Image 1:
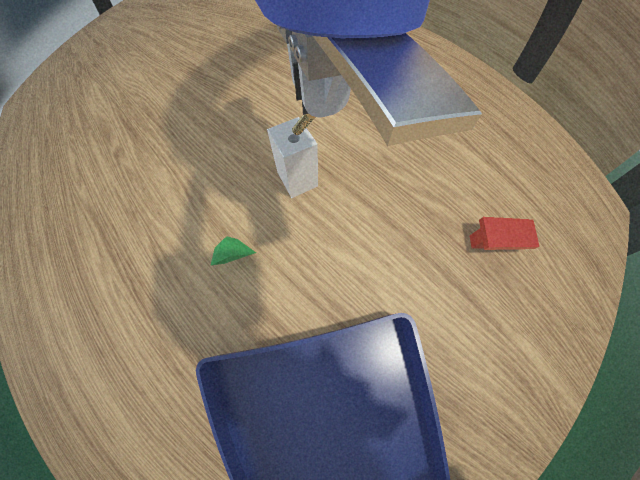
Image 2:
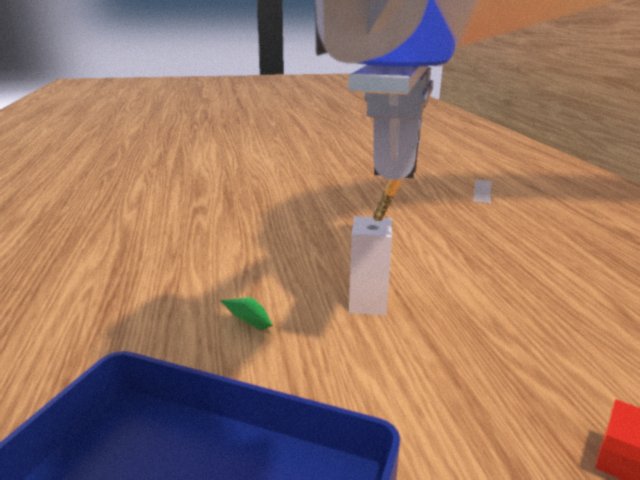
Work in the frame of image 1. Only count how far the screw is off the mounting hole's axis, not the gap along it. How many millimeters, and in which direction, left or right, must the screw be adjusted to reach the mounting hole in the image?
2.0 mm, left
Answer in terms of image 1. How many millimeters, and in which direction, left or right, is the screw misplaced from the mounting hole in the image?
2.0 mm, right
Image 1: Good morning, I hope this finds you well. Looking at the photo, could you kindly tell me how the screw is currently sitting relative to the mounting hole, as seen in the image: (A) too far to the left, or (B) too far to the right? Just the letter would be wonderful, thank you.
B
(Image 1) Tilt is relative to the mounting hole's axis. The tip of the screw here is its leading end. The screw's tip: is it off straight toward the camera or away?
Away, by 17°.
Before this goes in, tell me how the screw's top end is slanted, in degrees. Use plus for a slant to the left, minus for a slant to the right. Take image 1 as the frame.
-23°
